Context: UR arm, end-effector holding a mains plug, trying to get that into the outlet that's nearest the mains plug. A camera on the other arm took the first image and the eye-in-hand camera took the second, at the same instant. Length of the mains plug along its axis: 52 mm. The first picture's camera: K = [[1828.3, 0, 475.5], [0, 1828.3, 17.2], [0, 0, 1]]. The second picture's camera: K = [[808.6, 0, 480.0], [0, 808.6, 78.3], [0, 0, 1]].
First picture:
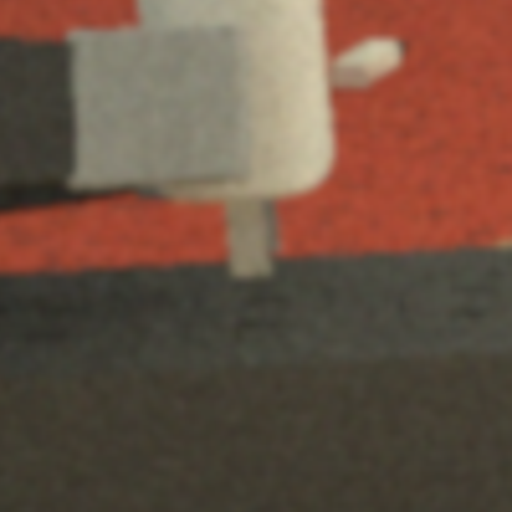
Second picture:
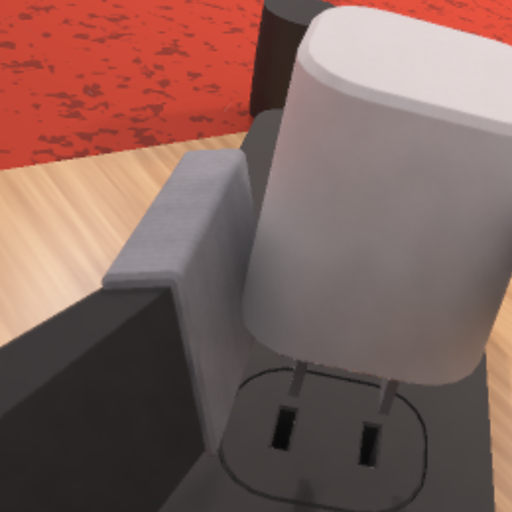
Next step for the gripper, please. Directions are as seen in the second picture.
It's lined up and straight, so push it straight in.
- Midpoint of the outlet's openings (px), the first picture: [261, 312]
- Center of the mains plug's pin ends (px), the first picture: [257, 264]
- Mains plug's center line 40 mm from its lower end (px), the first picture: [235, 37]
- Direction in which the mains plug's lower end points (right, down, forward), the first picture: [0.07, 0.98, 0.18]
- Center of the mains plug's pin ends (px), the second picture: [340, 390]
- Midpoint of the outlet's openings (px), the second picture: [327, 435]
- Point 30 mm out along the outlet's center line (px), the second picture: [376, 270]
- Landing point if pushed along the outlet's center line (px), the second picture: [327, 435]
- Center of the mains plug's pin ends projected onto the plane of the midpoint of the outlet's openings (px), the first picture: [261, 312]

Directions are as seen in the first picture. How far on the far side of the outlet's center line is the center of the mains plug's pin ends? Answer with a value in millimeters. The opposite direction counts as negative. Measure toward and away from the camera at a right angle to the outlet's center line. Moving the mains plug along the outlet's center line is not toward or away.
0.0
